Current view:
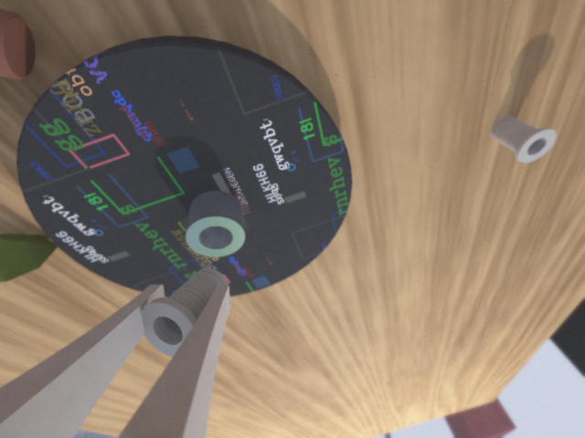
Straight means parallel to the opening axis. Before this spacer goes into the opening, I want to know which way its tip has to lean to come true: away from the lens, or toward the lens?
Toward the lens
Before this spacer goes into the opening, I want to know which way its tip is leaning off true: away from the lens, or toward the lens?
Away from the lens
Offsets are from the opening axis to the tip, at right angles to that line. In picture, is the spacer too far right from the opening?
No
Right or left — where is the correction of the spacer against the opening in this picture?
Right
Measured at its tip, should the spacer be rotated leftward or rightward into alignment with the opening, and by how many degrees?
Leftward, 29°
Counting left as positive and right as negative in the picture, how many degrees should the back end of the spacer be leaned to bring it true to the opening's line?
-29°
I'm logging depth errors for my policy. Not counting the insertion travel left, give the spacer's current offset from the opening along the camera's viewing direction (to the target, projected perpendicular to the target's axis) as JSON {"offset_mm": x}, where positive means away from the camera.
{"offset_mm": -5.4}
